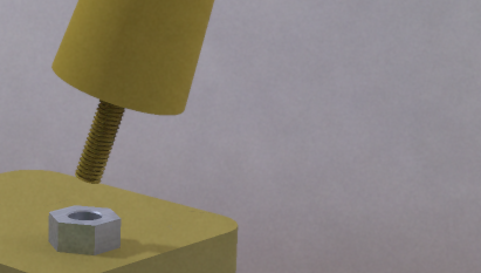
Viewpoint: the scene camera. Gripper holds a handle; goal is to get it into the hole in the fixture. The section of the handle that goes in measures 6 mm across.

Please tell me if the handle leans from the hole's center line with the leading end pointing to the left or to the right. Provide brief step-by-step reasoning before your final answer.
Leading end at (87, 178)
30 mm back along its center line: (131, 48)
If it were straight, that would be at (91, 38)
The difference has a component of 40.6 px to the right
At about 4.78 px/mm, that's 40.6 / 4.78 = 8.5 mm
Its rear end leans asin(8.5 / 30) = 16° that way, so its leading end points to the left
=> left
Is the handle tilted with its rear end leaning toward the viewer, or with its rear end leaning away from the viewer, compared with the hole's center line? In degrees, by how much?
toward, 5°
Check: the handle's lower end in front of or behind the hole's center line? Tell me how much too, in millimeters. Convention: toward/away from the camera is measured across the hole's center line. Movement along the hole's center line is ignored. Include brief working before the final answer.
Leading end at (87, 178), hole at (84, 215)
Gap along the axis ≈ 7.3 mm
Pushed straight in, it lands at (86, 211)
Its miss has a component of 3.6 px away from the viewer
Scale that way ≈ 1.3 px/mm
Offset = 3.6 / 1.3 = 2.8 mm
=> behind, 2.8 mm
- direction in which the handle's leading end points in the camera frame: [-0.32, 0.93, 0.21]
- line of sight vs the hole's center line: 74°
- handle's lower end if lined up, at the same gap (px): (85, 181)
